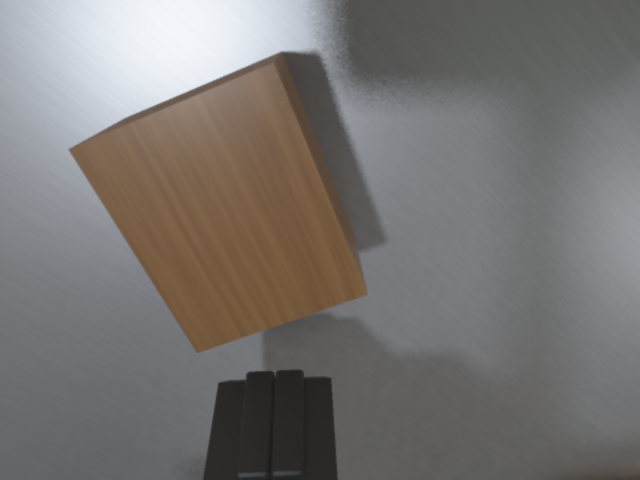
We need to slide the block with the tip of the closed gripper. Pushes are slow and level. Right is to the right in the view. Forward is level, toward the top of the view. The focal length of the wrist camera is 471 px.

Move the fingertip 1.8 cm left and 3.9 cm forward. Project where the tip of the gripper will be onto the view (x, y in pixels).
(185, 258)

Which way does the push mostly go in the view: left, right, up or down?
up

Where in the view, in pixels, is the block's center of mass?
(239, 201)

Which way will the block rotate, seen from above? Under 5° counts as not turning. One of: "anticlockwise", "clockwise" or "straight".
clockwise

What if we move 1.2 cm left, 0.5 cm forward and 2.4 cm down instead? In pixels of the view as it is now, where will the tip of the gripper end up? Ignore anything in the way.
(240, 326)

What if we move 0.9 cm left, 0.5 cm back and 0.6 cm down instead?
(244, 397)

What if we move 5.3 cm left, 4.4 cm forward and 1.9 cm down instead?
(52, 206)
